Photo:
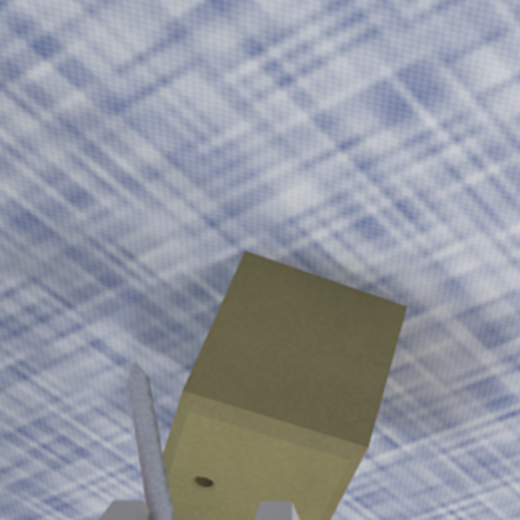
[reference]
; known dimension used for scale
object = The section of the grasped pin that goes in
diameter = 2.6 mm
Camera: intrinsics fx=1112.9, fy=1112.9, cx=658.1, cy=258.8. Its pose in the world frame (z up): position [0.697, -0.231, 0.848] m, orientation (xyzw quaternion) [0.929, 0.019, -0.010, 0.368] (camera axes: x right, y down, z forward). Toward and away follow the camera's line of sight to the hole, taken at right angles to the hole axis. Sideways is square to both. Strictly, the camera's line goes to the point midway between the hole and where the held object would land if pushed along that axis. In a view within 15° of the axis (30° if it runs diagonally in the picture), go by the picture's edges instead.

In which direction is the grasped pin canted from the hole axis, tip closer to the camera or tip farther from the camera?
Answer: Farther
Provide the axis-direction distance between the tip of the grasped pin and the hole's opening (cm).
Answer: 1.12
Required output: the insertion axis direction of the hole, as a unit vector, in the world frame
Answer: [0.00, 0.00, -1.00]
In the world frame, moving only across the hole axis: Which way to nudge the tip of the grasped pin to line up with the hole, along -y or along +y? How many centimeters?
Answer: 4.33 cm -y
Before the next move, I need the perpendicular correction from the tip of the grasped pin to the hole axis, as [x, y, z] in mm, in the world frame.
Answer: [-5.7, -43.3, 0.0]
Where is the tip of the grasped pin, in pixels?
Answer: [134, 362]
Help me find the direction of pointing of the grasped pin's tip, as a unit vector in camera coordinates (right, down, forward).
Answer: [-0.44, -0.54, 0.72]
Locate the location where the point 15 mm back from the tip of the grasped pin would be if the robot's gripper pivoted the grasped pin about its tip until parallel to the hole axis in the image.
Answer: [88, 455]
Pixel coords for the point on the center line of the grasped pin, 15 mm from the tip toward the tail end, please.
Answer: [147, 437]
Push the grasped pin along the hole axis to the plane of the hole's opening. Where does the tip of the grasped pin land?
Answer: [165, 301]
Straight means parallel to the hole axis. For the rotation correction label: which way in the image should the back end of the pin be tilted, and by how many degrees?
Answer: Left, 21°
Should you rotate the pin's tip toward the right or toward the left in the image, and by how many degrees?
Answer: Toward the right, 21°
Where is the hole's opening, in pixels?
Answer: [203, 483]
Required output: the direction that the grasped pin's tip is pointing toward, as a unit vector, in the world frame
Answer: [-0.47, -0.11, -0.88]
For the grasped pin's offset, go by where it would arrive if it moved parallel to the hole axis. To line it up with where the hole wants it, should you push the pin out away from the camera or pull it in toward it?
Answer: Push out
